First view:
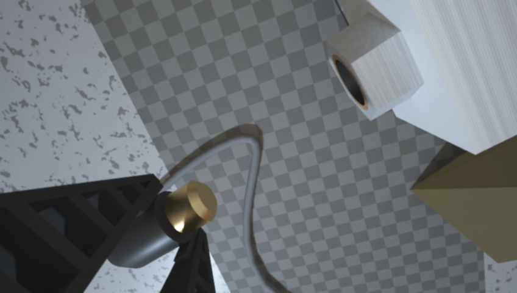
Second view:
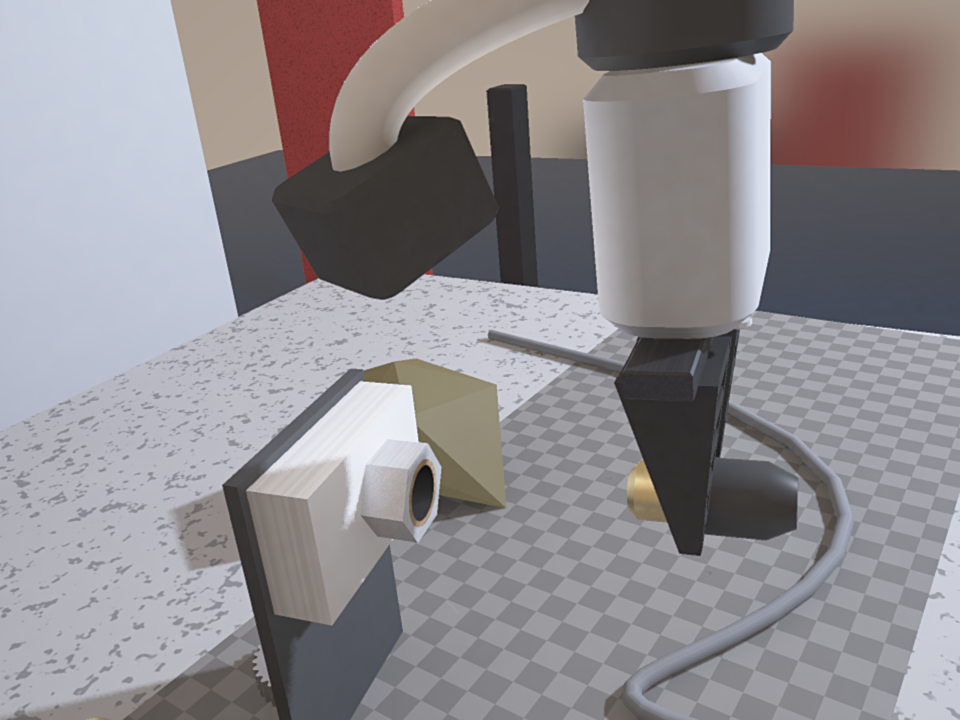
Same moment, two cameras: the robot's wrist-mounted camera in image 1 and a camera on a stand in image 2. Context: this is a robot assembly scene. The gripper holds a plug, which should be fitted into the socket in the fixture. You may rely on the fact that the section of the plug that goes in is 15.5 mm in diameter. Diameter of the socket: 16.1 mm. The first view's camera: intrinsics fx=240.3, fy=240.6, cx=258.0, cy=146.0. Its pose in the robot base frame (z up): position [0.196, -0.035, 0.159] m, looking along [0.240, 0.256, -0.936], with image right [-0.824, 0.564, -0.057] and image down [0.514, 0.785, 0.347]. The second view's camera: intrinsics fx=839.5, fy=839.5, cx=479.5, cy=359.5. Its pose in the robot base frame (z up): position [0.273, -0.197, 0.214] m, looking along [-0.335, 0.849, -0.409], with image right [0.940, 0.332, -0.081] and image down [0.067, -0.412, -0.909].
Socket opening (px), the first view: (349, 82)
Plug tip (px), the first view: (207, 196)
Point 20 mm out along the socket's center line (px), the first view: (292, 119)
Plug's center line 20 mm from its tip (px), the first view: (163, 223)
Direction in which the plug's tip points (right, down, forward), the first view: [0.84, -0.52, -0.18]
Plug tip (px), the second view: (631, 489)
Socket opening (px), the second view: (423, 492)
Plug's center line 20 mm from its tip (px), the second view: (709, 495)
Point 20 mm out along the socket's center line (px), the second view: (489, 501)
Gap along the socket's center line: 58 mm
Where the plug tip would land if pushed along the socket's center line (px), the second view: (428, 465)
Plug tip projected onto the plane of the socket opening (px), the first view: (365, 102)
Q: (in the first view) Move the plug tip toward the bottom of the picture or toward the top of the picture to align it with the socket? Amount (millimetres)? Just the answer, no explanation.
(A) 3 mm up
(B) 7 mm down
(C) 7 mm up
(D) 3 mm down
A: C
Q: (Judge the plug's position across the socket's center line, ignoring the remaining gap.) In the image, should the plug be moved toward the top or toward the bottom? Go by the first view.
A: Top
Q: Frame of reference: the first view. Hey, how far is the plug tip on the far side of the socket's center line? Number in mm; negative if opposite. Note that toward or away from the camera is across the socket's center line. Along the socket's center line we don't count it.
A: -4
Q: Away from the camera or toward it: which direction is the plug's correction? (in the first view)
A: Away from the camera.
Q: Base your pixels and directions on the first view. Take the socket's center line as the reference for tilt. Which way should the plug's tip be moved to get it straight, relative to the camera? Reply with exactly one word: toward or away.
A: toward
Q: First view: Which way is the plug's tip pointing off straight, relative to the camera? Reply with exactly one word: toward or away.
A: away
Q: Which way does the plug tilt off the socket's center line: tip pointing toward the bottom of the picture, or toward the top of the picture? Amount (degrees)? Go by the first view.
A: 0 deg
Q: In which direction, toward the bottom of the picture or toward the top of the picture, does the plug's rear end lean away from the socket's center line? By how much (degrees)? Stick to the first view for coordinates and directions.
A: 0 deg
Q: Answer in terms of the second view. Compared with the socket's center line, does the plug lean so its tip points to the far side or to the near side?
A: Far side
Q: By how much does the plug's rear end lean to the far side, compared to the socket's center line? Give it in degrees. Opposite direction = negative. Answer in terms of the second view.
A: -3
